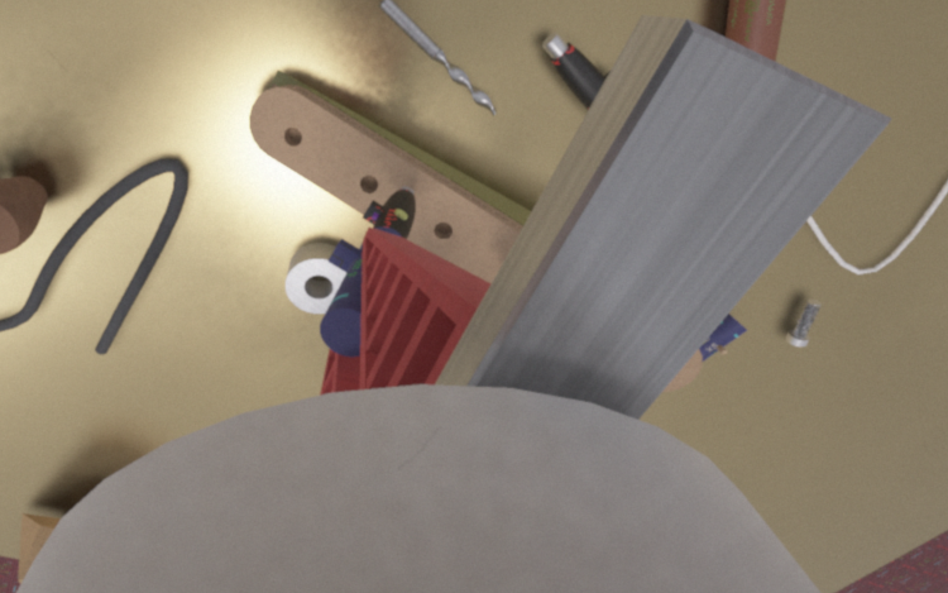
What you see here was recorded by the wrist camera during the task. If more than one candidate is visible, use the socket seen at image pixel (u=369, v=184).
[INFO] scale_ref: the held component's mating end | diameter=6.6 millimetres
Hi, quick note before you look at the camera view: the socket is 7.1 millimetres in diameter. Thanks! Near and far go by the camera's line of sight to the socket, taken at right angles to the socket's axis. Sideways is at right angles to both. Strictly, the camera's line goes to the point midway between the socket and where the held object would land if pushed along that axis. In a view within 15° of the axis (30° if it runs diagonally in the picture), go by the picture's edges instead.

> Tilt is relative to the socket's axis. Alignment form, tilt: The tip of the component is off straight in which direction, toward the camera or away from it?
The tip is off straight by 3° toward the camera.
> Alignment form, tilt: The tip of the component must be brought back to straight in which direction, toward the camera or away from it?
The tip must be brought back 3° away from the camera.
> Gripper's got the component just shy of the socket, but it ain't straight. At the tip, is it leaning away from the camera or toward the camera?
Toward
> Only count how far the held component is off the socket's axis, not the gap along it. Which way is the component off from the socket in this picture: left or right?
right
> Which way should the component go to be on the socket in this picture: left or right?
left
